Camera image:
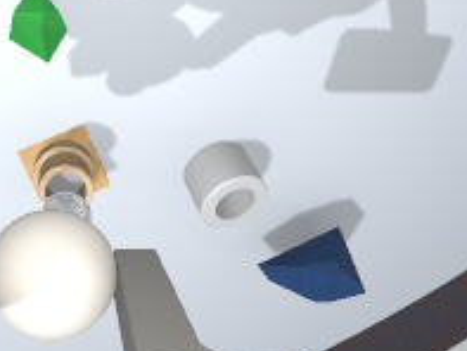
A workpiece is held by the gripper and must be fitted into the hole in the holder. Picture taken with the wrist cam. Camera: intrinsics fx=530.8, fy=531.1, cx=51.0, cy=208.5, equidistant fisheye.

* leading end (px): (66, 214)
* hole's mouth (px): (65, 191)
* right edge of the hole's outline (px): (86, 190)
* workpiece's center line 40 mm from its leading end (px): (45, 298)
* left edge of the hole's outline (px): (44, 193)
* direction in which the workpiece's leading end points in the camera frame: [0.13, -0.41, 0.90]
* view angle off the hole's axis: 22 degrees
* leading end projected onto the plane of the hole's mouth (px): (62, 162)
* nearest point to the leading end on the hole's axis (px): (69, 250)
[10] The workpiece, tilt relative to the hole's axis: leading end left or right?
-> right
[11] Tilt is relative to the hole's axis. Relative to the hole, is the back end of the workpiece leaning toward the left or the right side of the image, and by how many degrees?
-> Toward the left side, 7 degrees
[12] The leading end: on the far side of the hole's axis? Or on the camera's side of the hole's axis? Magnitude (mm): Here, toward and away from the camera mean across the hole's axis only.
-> camera's side, 10.8 mm
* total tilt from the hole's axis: 7 degrees
